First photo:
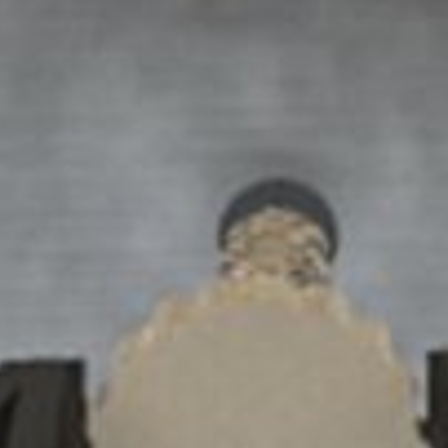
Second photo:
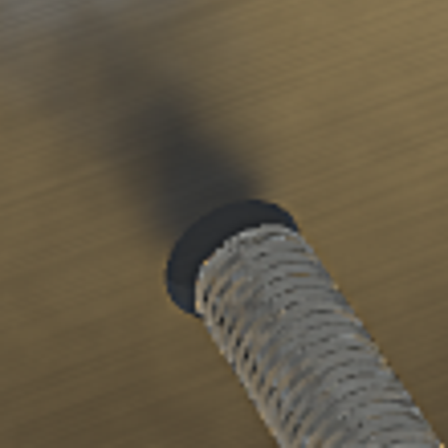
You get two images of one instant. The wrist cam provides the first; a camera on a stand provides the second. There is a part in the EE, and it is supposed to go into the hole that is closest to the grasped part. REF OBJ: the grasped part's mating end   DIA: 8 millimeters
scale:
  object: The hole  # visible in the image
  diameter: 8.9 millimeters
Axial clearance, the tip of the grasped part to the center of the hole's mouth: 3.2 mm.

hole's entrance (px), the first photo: [278, 237]
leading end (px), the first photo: [276, 261]
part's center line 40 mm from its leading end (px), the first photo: [260, 427]
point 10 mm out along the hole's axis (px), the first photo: [279, 271]
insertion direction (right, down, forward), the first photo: [-0.02, -0.29, 0.96]
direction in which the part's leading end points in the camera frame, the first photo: [0.01, -0.29, 0.96]
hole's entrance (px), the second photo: [233, 259]
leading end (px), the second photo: [252, 276]
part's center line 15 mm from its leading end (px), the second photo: [345, 422]
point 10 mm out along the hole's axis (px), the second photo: [289, 356]
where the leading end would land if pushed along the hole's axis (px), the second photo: [234, 246]
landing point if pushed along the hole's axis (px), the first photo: [275, 251]
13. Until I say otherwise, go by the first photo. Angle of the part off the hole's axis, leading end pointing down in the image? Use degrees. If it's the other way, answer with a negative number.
-0.1
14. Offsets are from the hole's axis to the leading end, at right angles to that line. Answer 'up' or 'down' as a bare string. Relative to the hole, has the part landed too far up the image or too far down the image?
down
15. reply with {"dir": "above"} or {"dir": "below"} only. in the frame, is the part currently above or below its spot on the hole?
{"dir": "below"}
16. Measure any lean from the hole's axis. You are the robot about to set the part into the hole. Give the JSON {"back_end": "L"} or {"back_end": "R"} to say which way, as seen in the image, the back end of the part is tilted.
{"back_end": "L"}
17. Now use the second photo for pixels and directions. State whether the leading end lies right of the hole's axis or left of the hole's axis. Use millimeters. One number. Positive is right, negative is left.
0
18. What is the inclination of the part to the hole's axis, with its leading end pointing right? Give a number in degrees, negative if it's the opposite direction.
-1.6
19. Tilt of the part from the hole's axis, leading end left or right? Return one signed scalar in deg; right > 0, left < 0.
-1.6
